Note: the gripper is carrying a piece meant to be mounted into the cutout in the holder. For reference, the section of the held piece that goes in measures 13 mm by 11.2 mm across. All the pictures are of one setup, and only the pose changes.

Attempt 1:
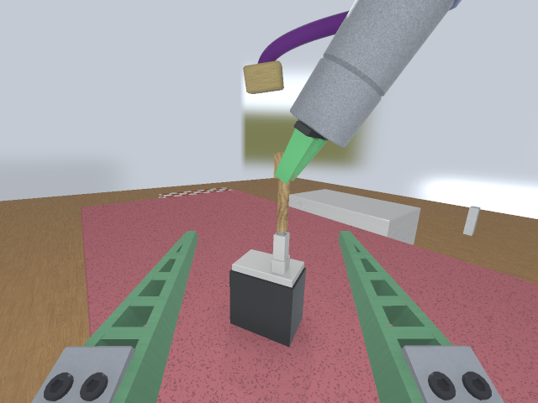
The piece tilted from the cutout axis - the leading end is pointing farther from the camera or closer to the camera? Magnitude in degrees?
0°

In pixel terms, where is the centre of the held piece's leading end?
(281, 230)

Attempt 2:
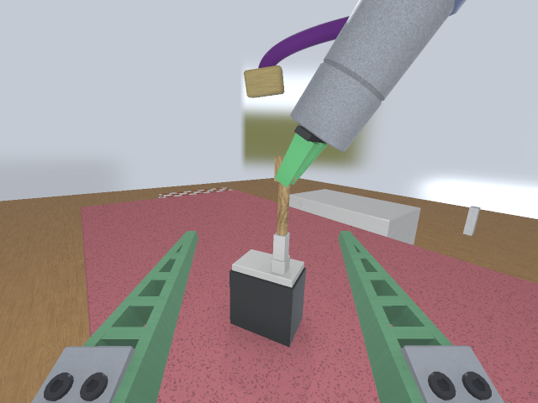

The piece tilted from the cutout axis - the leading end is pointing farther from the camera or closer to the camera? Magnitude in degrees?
0°

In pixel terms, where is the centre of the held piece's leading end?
(281, 233)

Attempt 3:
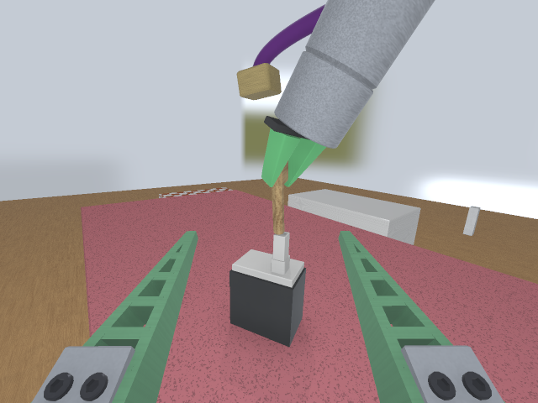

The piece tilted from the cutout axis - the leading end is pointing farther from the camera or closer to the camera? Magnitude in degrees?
12° farther

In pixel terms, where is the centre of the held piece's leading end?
(279, 231)

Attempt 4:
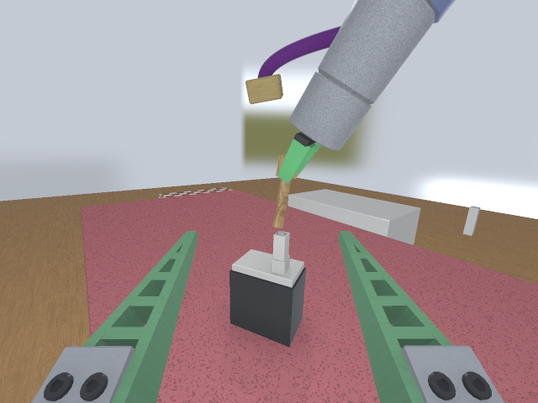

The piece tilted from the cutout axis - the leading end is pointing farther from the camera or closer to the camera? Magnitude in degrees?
18° closer

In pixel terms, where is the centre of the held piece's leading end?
(277, 227)

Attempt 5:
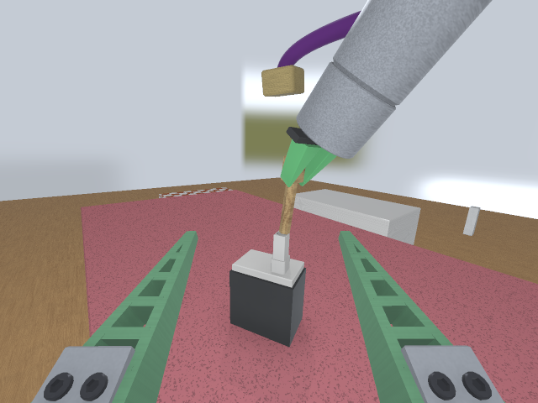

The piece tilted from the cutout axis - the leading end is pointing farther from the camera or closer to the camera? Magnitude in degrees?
2° farther

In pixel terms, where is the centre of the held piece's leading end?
(284, 232)

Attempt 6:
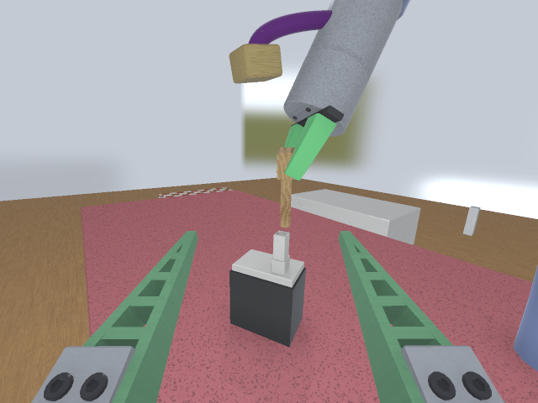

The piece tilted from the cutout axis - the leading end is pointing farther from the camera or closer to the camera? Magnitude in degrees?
18° farther

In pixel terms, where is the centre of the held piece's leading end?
(285, 224)

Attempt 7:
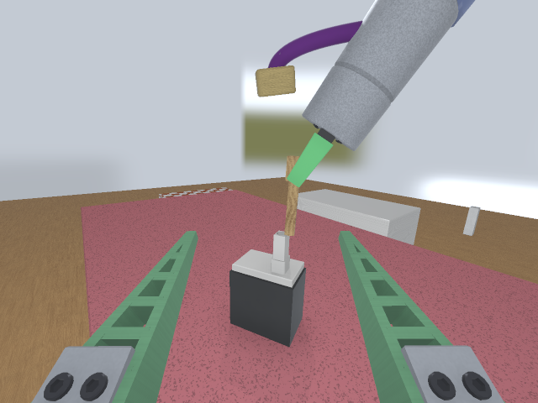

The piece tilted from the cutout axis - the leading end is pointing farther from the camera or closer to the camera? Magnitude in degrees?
5° closer

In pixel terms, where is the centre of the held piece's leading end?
(289, 234)

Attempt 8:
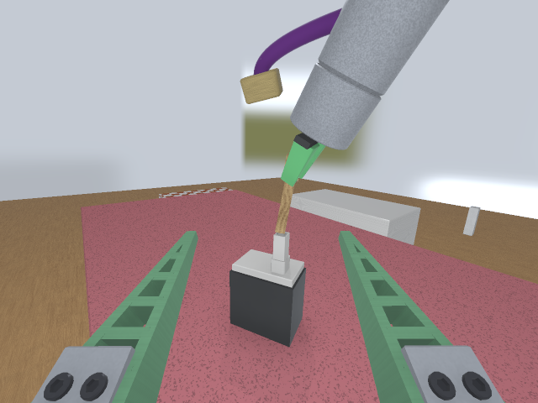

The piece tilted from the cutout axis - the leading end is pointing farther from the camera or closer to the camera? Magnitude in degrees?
13° closer

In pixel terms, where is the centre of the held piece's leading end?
(279, 232)
